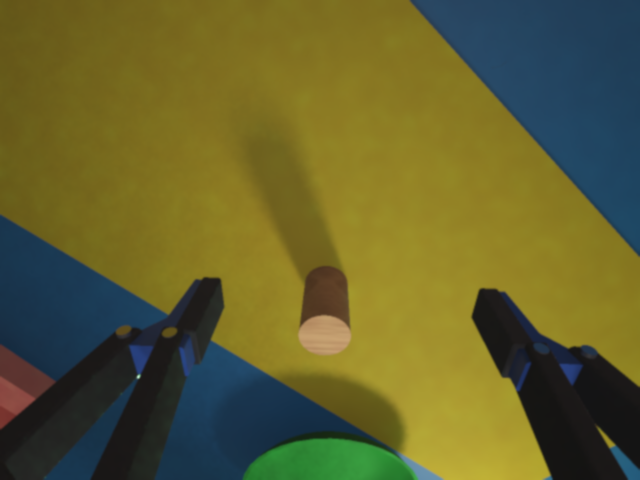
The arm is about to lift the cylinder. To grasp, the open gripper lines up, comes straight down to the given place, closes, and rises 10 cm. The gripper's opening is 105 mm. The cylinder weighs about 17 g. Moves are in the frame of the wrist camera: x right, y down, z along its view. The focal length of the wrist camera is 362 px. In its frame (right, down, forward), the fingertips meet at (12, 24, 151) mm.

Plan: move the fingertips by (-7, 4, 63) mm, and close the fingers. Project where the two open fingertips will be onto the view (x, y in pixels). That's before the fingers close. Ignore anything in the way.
(240, 284) and (417, 291)

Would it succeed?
Yes

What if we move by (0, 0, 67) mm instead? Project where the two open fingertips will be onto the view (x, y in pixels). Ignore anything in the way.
(252, 276) and (426, 283)

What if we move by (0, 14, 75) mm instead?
(255, 297) and (423, 304)
